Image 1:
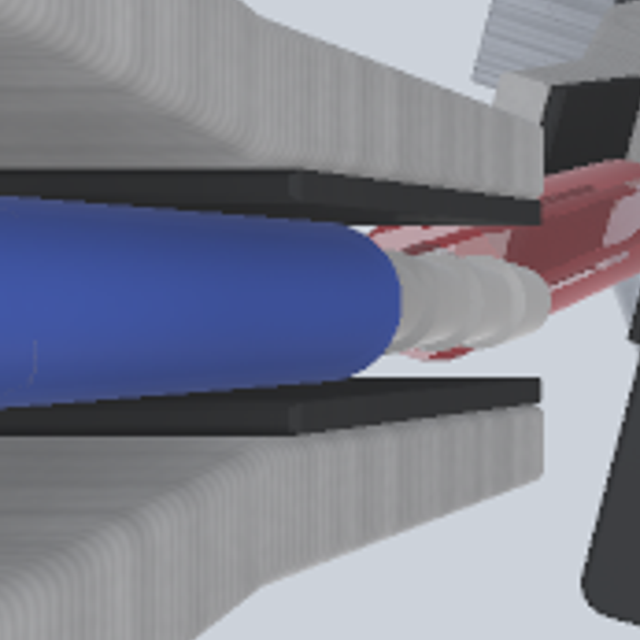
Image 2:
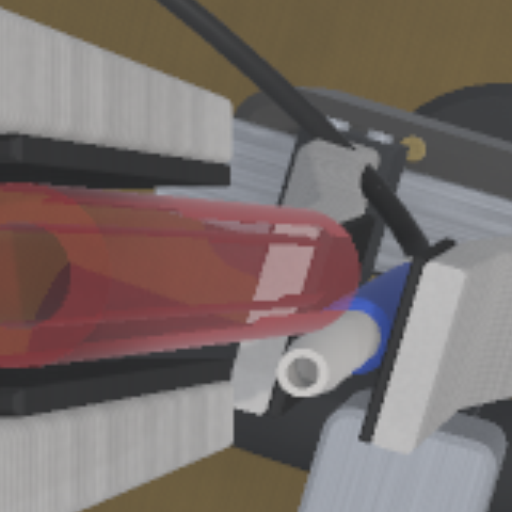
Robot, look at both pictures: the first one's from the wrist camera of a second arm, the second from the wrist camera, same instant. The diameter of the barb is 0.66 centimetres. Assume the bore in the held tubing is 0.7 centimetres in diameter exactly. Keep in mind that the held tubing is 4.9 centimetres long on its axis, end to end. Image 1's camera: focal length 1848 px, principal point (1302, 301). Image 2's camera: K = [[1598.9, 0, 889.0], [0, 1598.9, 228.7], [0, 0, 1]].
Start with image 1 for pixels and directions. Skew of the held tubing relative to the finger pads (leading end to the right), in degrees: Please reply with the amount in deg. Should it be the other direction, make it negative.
0.0
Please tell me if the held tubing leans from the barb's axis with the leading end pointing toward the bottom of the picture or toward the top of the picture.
down
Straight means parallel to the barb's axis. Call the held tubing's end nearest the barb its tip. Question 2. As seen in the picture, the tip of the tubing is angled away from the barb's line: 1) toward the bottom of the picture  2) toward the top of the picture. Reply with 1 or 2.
1
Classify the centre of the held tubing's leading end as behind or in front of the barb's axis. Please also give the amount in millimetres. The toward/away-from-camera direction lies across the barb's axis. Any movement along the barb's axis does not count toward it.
behind, 11.9 mm
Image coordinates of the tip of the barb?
(516, 301)
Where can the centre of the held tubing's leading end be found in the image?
(427, 286)
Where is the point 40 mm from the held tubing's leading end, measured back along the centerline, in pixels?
(592, 227)
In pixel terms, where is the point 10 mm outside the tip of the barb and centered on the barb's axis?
(570, 301)
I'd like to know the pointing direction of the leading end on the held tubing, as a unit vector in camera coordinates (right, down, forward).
[0.05, 0.16, -0.99]
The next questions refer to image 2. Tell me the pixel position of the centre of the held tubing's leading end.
(297, 271)
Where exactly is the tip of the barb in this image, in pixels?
(302, 372)
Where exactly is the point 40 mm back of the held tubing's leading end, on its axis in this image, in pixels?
(89, 274)
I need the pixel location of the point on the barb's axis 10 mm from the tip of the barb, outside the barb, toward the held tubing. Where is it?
(279, 389)
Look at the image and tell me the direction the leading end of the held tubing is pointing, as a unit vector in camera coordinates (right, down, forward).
[0.00, 0.02, 1.00]
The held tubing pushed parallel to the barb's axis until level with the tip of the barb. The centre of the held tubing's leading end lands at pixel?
(324, 259)
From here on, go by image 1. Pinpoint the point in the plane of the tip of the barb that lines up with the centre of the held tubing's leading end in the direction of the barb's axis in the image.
(351, 285)
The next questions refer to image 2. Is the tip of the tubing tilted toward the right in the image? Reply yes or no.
yes
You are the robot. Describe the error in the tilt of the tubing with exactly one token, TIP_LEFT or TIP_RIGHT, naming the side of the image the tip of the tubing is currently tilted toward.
TIP_RIGHT
